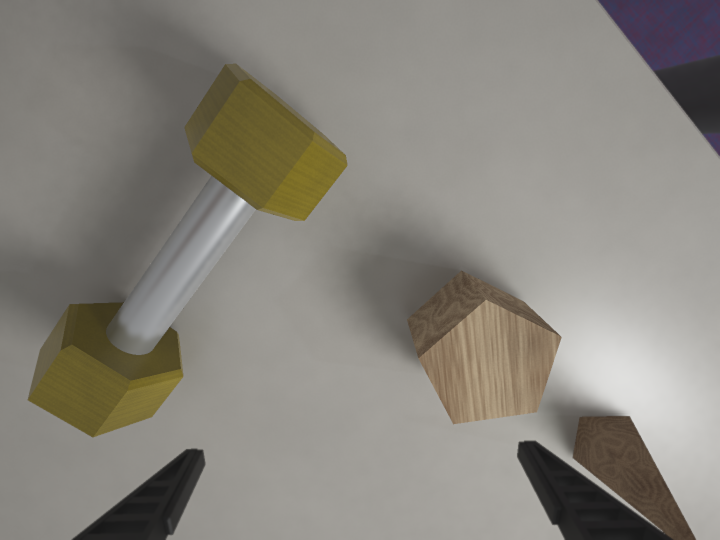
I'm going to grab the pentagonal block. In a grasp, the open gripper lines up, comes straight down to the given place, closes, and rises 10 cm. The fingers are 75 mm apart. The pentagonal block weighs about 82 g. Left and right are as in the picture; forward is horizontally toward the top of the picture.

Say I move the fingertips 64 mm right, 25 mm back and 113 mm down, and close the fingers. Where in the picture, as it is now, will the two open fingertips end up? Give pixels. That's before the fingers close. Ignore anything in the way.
(407, 335) and (550, 332)

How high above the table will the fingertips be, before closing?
23 mm

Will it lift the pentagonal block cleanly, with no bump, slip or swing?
Yes
